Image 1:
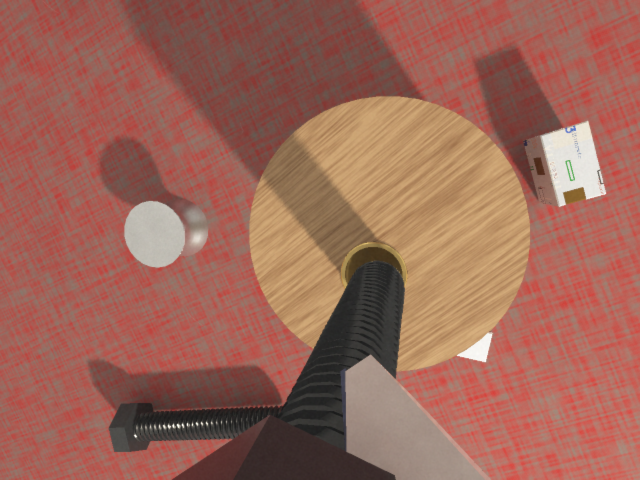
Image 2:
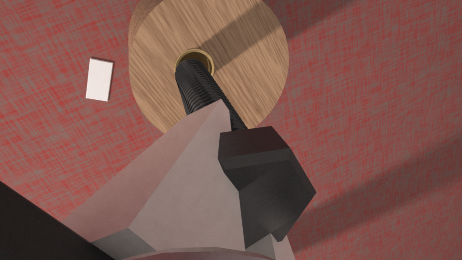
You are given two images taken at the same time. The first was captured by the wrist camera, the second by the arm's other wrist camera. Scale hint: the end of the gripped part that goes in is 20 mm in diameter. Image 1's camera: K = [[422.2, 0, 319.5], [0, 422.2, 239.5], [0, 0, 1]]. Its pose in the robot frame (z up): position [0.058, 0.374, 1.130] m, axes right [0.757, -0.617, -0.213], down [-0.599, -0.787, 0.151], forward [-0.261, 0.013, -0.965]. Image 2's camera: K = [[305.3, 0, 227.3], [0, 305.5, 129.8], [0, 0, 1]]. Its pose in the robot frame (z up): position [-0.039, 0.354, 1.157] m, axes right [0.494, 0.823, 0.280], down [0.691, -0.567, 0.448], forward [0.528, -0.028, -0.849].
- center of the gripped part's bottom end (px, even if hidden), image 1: [377, 285]
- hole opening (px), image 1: [373, 275]
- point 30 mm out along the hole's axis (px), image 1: [364, 297]
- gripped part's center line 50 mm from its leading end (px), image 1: [360, 343]
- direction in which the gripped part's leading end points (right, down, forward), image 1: [0.22, -0.19, 0.96]
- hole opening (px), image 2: [194, 69]
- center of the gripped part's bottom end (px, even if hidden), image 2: [190, 74]
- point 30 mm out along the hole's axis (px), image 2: [205, 85]
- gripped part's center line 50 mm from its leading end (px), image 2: [205, 104]
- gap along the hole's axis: 3.6 mm
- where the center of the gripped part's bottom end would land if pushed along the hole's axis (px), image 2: [189, 72]
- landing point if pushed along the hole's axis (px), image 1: [378, 283]
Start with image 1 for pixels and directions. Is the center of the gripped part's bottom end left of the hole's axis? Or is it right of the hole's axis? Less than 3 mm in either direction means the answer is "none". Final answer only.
none
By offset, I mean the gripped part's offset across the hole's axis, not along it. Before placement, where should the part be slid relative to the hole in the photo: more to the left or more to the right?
It should be slid more to the left.
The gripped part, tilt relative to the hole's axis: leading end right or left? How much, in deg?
right, 1°
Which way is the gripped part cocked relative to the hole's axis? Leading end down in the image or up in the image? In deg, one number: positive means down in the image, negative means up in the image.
-2
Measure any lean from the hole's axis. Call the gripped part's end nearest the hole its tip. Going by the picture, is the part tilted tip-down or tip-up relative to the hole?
tip-up
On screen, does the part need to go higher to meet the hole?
Yes
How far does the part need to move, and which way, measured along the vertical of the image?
3.0 mm toward the top
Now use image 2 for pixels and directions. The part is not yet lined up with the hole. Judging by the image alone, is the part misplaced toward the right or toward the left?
Toward the left
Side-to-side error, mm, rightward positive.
-3.2 mm
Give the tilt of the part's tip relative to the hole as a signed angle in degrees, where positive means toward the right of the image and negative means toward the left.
+2°
